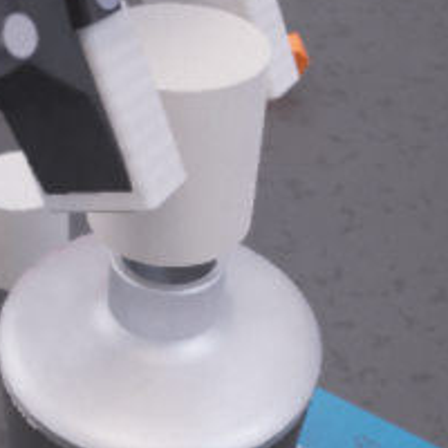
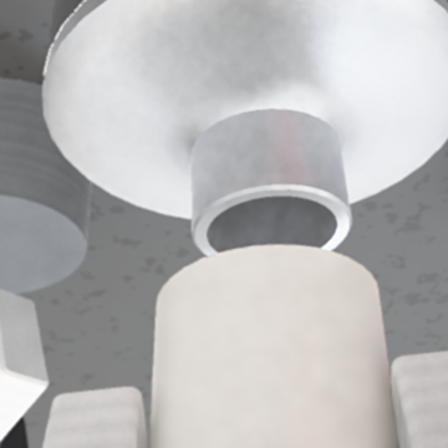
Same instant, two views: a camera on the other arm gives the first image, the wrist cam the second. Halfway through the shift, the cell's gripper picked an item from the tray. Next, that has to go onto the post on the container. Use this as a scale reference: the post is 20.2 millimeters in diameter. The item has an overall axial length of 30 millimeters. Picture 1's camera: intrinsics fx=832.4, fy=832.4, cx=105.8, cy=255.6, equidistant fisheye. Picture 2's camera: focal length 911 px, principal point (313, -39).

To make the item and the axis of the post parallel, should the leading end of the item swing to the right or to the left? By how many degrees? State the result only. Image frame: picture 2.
Left, 1 degree
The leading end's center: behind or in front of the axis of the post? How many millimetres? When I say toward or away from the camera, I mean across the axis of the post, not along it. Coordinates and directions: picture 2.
In front, 0.1 mm
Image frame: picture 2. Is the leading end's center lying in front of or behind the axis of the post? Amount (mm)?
In front, 0.1 mm
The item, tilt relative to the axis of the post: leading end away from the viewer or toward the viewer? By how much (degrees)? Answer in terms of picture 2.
Away, 1 degree
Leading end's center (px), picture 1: (169, 212)
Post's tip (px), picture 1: (169, 251)
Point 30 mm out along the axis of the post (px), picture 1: (183, 96)
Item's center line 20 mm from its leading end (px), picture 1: (174, 105)
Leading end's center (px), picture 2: (268, 300)
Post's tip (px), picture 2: (272, 231)
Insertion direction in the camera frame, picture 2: [-0.10, -0.69, 0.71]
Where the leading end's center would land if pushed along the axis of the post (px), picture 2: (263, 232)
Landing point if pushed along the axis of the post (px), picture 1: (165, 254)
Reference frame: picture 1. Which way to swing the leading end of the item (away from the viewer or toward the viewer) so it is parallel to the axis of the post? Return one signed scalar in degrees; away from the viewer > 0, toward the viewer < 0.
-1
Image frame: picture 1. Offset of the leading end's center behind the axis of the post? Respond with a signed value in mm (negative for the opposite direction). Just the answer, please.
-1.0
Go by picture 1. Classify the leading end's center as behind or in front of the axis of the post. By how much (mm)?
In front, 1.0 mm
